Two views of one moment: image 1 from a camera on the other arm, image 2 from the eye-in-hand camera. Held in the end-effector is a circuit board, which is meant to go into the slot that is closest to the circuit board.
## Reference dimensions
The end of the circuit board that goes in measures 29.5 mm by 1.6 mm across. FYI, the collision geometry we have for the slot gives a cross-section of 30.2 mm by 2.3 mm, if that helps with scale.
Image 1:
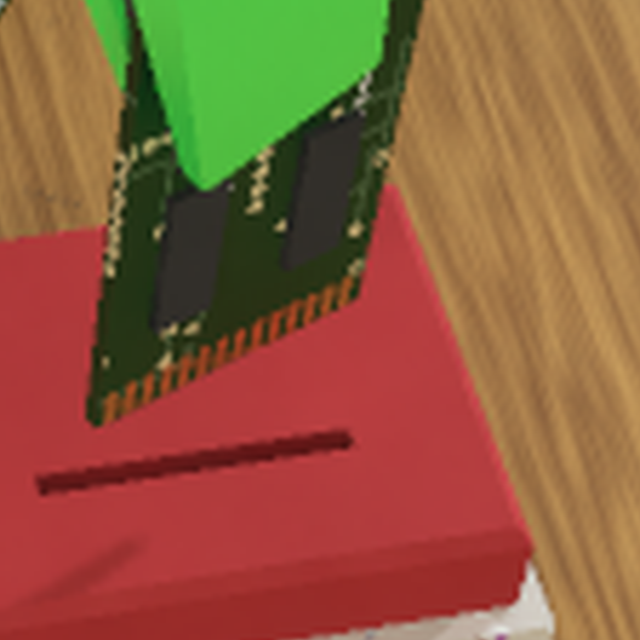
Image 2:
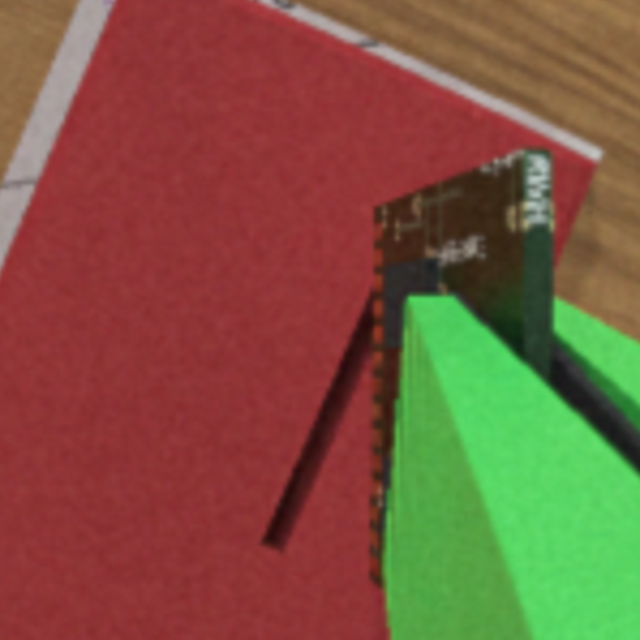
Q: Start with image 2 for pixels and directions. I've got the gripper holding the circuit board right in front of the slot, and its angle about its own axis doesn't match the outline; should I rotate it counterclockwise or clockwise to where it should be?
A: Rotate it 23° clockwise.
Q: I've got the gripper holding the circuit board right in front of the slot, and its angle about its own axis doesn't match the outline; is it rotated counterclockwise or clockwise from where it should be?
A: It's rotated 23° counterclockwise from where it should be.
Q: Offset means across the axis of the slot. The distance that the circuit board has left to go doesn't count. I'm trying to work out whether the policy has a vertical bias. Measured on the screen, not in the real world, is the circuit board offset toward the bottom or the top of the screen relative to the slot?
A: Top
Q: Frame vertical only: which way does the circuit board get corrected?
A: Toward the bottom
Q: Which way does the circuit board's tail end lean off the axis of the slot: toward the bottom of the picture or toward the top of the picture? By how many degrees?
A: up, 3°
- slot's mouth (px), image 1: [195, 461]
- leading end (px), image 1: [223, 359]
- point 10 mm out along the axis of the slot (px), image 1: [206, 390]
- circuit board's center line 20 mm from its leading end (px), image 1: [253, 186]
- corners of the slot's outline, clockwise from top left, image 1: [33, 476], [349, 427], [356, 447], [39, 496]
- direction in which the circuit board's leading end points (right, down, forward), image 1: [-0.03, 0.58, 0.82]
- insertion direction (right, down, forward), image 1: [-0.01, 0.52, 0.85]
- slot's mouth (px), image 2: [340, 392]
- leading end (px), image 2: [381, 394]
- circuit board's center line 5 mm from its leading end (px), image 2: [393, 396]
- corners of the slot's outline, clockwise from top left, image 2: [396, 228], [420, 239], [282, 554], [259, 544]
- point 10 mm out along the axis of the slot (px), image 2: [365, 403]
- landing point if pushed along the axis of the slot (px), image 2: [345, 378]
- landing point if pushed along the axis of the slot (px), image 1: [208, 459]
